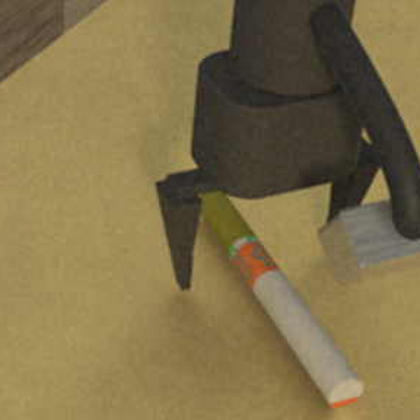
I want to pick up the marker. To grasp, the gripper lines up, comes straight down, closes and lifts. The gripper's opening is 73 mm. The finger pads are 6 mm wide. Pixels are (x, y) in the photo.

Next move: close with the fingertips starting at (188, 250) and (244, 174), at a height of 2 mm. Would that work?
No.
